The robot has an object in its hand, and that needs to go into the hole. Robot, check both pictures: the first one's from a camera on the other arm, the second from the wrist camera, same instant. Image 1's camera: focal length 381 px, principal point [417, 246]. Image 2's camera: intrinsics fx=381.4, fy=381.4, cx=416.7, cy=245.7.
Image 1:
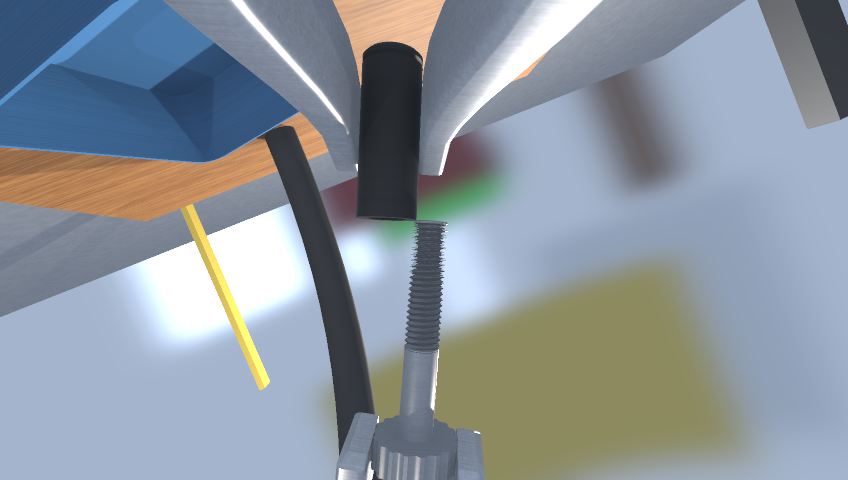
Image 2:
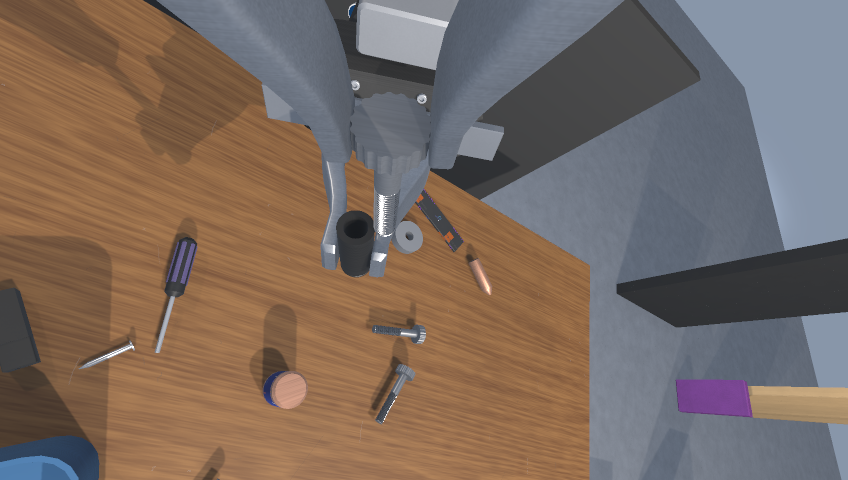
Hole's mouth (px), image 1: [386, 218]
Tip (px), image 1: [430, 221]
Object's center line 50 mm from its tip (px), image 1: [414, 443]
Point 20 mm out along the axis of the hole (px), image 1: [382, 306]
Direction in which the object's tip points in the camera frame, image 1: [0.07, -1.00, -0.01]
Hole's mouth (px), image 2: [355, 227]
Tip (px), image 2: [384, 227]
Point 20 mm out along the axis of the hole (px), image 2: [355, 199]
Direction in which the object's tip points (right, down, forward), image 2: [-0.11, 0.39, 0.91]
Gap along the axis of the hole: 0 mm
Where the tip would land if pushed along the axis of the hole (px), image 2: [384, 227]
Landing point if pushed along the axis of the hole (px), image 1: [430, 220]
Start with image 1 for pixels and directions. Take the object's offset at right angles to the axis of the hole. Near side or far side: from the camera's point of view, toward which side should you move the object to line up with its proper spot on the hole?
Far side
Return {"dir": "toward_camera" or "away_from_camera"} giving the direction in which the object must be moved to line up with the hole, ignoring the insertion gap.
{"dir": "away_from_camera"}
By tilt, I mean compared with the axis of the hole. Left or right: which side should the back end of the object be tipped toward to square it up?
Right
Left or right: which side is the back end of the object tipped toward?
Left
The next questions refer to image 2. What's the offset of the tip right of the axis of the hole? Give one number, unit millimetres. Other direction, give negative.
10
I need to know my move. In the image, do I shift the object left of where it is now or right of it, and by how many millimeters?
Left of it, 10 mm
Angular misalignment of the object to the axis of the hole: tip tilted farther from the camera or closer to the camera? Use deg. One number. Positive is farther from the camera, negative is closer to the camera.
0
